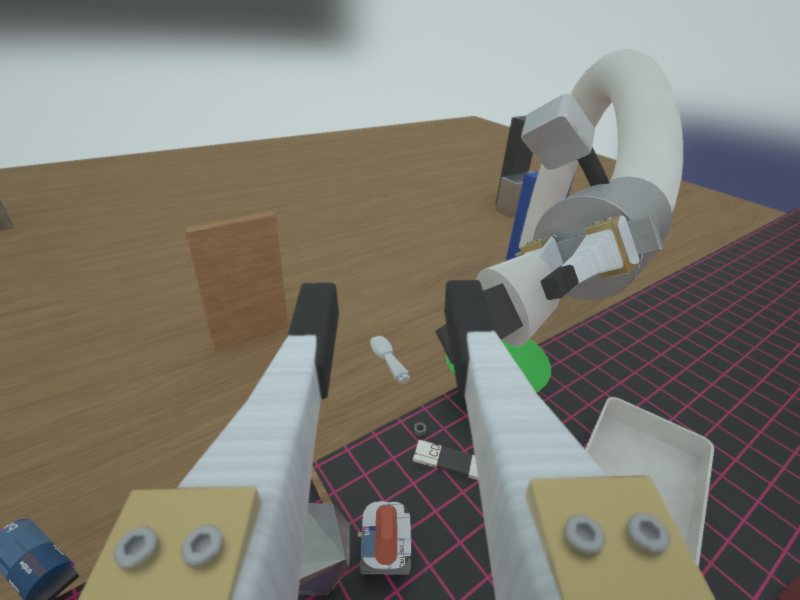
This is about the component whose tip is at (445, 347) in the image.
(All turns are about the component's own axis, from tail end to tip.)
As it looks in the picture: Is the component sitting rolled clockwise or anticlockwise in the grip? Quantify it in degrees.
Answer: 7 degrees anticlockwise
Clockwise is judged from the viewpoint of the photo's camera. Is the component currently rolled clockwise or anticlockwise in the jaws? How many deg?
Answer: 7 degrees anticlockwise
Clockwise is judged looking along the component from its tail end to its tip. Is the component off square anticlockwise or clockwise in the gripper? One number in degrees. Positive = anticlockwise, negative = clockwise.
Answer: -7
